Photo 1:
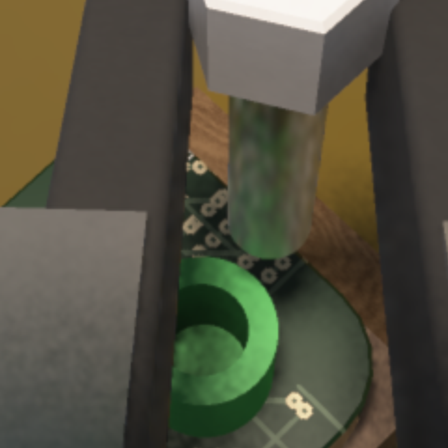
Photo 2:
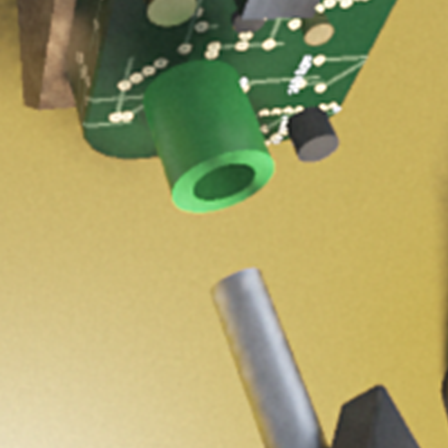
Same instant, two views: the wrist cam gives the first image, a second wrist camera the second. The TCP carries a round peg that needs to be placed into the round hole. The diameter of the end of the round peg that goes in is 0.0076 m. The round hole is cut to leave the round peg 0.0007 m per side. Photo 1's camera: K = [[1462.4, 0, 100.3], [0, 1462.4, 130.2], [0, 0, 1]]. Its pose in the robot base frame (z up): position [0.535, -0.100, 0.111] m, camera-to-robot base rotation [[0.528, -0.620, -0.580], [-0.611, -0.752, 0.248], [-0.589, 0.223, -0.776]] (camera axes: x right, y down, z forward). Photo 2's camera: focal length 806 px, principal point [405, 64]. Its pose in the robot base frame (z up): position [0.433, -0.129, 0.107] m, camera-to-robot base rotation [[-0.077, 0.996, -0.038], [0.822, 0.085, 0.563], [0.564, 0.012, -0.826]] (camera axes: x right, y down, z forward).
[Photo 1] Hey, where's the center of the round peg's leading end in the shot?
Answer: [269, 219]
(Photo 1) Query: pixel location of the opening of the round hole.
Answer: [201, 329]
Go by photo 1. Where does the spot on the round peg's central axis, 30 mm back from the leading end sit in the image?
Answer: [281, 59]
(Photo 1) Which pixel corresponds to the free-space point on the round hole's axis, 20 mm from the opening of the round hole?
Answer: [197, 268]
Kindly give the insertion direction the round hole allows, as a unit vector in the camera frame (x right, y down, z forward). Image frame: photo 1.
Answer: [0.08, 0.38, 0.92]
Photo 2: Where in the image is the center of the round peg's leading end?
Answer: [235, 282]
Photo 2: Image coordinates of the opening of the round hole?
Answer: [224, 182]
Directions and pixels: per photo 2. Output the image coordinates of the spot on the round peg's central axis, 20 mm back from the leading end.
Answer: [287, 420]
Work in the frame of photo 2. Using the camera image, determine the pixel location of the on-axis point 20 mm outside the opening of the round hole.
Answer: [271, 311]
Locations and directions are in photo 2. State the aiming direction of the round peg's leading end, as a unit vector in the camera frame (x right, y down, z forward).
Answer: [-0.43, -0.77, 0.47]
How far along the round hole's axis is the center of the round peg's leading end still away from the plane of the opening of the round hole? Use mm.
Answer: 10 mm
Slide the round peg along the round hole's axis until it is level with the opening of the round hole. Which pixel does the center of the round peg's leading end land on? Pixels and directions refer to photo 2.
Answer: [214, 219]
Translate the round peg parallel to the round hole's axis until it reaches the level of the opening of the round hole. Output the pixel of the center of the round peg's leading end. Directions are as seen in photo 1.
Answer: [266, 254]
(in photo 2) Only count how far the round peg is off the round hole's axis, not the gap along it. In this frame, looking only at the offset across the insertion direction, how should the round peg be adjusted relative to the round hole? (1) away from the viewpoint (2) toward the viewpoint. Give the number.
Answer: 2
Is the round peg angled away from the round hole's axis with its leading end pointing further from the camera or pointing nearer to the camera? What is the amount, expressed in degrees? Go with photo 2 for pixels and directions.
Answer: Nearer, 4°
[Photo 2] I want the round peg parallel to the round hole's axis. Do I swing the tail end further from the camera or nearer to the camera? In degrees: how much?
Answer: Nearer, 4°
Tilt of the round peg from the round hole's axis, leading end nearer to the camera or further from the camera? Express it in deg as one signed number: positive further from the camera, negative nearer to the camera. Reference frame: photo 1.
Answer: -4
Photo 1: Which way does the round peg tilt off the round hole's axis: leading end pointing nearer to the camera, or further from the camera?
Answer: Nearer
